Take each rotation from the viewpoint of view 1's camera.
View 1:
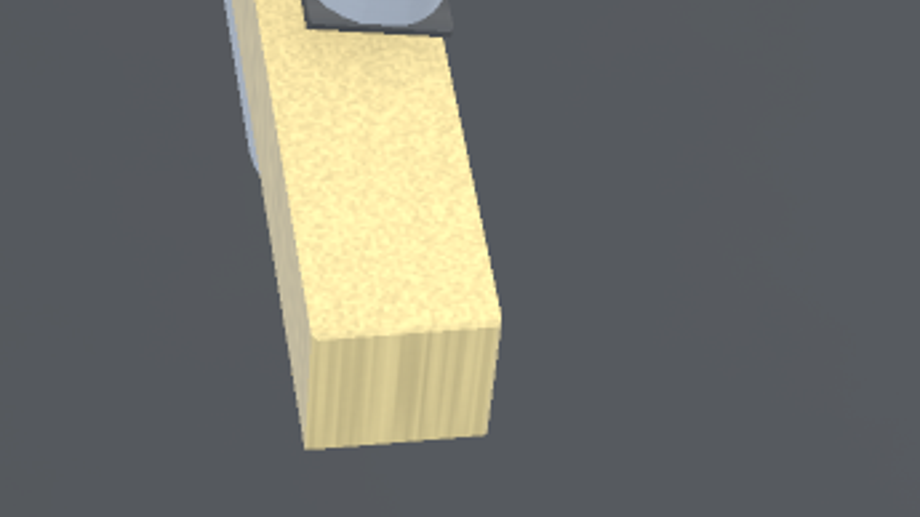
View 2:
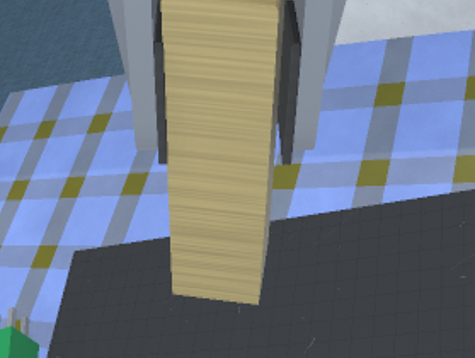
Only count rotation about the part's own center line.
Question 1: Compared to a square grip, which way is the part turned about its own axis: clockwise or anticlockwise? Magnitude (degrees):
anticlockwise, 9.4°
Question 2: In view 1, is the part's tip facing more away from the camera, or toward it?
toward
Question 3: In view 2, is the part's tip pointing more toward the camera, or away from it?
away
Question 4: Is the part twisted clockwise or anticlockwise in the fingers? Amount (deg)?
anticlockwise, 9.4°
